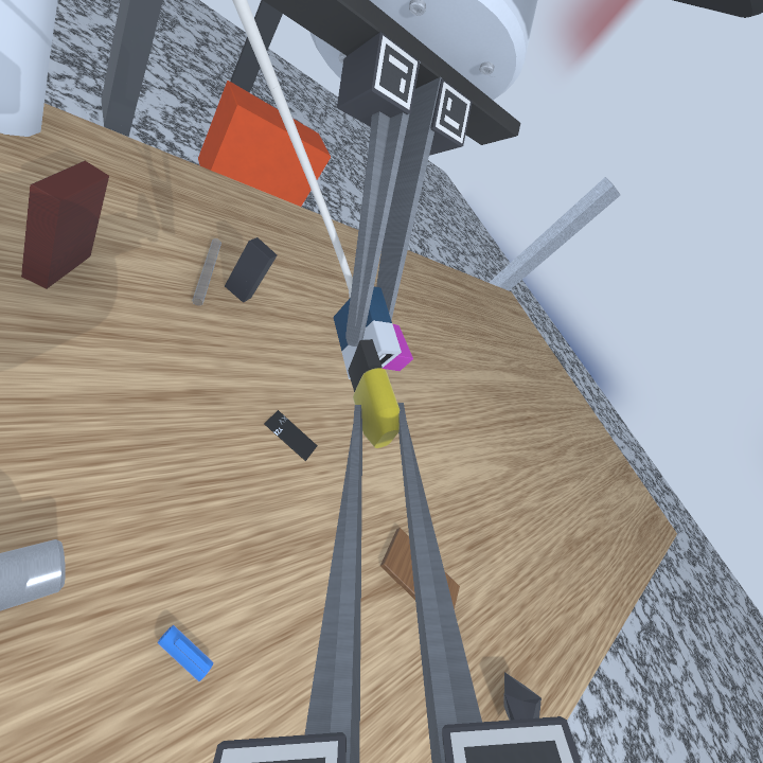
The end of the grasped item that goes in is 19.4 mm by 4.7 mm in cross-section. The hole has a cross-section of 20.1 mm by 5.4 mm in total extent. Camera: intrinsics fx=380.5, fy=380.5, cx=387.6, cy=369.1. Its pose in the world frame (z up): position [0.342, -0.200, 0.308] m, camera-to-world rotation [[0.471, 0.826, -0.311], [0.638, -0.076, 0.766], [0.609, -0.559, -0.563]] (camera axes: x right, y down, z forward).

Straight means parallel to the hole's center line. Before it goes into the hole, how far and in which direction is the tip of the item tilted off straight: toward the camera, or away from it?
5° away from the camera
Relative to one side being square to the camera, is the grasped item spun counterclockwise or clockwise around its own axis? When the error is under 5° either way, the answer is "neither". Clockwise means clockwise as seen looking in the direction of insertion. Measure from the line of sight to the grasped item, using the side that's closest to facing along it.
clockwise
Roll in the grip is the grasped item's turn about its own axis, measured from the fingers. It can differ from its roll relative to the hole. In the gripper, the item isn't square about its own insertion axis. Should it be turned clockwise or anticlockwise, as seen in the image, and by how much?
anticlockwise, 18°
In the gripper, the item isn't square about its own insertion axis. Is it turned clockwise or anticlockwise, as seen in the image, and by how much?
clockwise, 18°
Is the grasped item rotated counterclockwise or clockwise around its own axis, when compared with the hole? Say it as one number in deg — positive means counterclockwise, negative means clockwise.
17
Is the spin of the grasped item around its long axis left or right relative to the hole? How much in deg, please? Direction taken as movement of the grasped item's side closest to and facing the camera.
left, 17°
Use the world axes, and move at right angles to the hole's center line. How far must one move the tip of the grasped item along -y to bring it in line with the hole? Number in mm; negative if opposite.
-14.2
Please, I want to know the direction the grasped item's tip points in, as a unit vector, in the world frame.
[-0.98, 0.22, 0.04]
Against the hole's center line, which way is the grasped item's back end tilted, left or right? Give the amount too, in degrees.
right, 2°
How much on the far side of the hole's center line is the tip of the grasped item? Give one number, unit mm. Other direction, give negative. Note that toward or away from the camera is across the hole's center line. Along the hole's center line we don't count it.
-15.7
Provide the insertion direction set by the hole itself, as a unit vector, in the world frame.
[-0.97, 0.18, 0.13]
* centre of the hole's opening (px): [374, 366]
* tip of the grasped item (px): [359, 355]
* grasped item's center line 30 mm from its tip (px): [384, 431]
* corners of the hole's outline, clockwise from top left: [355, 377], [383, 353], [394, 354], [366, 377]
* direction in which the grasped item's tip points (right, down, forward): [-0.30, -0.84, 0.45]
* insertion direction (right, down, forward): [-0.26, -0.89, 0.37]
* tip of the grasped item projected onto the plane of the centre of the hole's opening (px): [358, 352]
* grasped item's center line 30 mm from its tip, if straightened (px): [380, 435]
